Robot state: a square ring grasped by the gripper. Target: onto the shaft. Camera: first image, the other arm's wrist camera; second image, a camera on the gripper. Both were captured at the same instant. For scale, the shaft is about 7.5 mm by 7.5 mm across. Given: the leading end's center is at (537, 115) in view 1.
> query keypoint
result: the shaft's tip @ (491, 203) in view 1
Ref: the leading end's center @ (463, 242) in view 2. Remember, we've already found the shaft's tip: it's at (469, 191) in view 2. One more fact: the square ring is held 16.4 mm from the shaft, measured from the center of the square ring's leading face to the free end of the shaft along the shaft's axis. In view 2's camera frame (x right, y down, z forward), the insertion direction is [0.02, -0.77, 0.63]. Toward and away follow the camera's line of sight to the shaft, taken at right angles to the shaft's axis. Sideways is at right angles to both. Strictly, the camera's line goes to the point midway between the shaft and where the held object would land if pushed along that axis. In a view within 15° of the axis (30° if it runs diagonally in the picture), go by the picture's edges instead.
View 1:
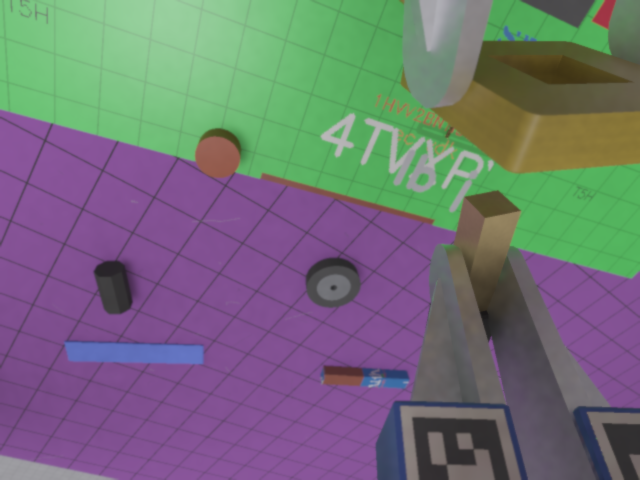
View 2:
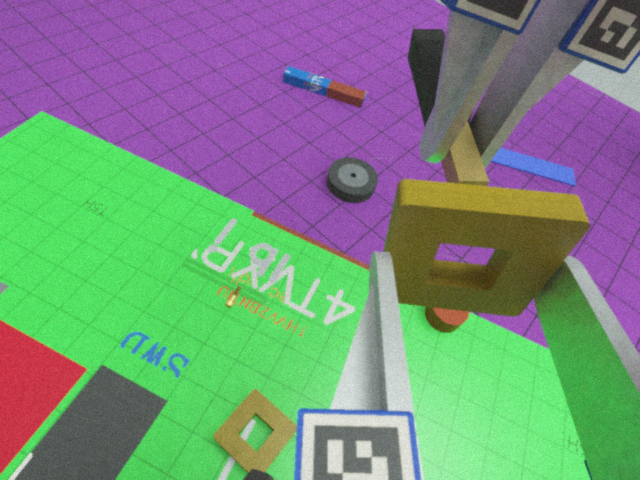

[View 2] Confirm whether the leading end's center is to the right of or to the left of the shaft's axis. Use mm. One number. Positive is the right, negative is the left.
-4.6
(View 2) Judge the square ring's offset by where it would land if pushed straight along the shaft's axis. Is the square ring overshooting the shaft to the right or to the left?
left
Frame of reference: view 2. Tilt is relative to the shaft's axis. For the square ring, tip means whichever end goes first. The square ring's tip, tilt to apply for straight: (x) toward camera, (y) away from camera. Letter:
x
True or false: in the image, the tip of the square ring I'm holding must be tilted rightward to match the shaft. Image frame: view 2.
False
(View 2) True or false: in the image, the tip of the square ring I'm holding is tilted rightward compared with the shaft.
True
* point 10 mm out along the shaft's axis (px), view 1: (504, 156)
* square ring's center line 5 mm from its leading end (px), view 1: (549, 84)
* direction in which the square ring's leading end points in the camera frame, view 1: [-0.06, 0.78, 0.62]
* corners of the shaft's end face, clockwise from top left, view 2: (459, 180), (489, 181), (479, 202), (451, 201)
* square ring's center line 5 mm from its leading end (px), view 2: (465, 259)
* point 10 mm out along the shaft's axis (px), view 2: (478, 220)
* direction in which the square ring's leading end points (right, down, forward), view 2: [0.13, -0.76, 0.63]
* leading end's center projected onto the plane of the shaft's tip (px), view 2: (450, 193)
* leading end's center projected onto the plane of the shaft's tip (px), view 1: (512, 197)
